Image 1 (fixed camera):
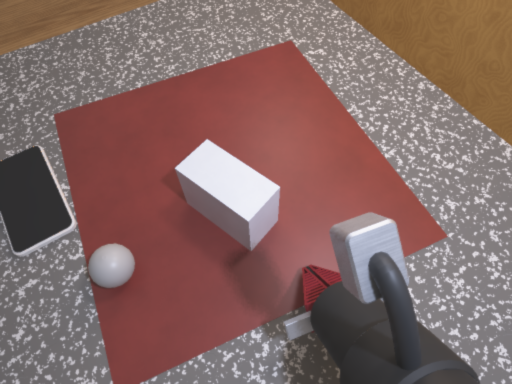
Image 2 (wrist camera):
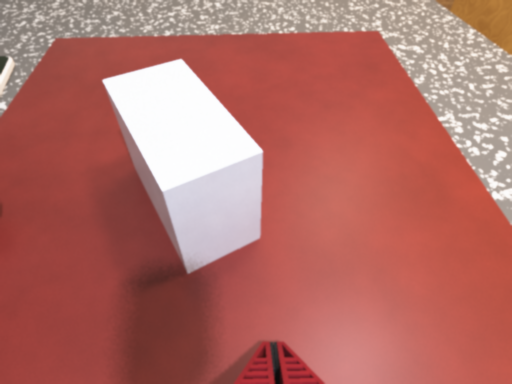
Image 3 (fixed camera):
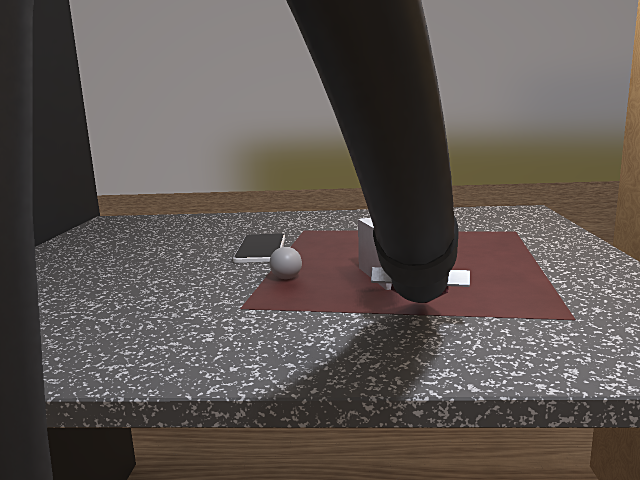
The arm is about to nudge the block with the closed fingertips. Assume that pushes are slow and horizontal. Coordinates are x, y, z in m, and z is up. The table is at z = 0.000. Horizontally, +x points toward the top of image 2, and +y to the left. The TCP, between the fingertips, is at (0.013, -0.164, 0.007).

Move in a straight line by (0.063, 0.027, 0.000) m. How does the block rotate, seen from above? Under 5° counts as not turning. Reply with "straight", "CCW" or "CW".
straight

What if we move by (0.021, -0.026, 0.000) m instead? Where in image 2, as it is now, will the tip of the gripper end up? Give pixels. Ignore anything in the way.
(322, 306)
